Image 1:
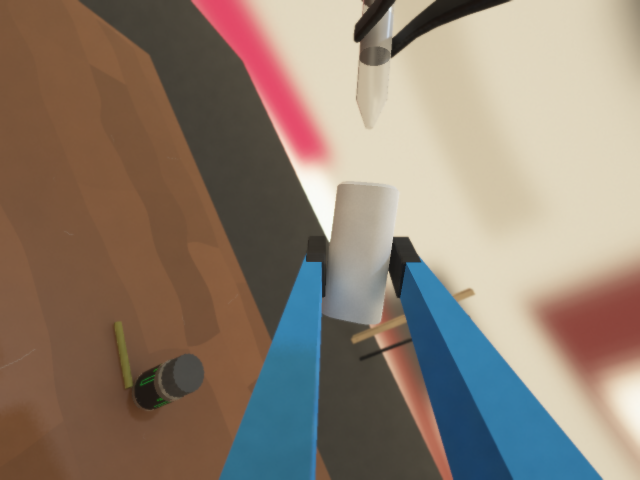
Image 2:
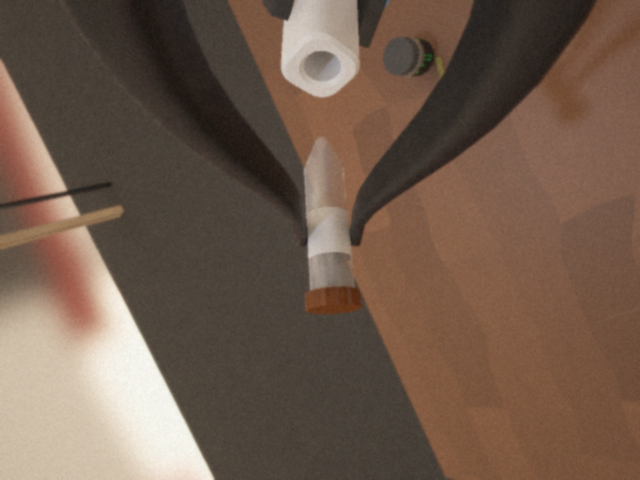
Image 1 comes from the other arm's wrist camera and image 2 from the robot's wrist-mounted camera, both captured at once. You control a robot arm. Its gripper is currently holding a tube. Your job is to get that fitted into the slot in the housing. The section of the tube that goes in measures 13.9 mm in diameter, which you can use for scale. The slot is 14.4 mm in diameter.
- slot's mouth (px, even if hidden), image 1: (368, 187)
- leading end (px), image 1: (369, 128)
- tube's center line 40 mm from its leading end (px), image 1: (376, 35)
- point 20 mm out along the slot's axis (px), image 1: (374, 141)
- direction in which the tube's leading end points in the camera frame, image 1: [-0.07, 1.00, 0.07]
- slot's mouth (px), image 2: (322, 70)
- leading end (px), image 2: (321, 139)
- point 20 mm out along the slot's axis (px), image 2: (321, 112)
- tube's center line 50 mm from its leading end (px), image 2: (331, 269)
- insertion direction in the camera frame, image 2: [0.00, -0.93, 0.35]
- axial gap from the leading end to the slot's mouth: 27.5 mm
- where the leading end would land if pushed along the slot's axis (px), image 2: (322, 82)
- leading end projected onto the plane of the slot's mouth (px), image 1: (360, 188)
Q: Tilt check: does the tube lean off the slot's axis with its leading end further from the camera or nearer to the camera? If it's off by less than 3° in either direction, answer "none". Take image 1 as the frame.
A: none
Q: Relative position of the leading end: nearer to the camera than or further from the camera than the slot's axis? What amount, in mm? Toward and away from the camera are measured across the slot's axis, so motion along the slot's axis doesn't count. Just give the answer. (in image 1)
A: further, 5.1 mm
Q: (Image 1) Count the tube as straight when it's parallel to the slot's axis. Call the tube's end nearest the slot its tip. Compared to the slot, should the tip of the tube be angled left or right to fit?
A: Left.
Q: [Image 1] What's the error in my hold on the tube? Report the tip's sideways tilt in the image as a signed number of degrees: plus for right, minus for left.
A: 3.6°
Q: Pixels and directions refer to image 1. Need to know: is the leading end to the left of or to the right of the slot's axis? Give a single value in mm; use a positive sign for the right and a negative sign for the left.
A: -3.1
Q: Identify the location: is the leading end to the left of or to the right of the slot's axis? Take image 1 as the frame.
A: left
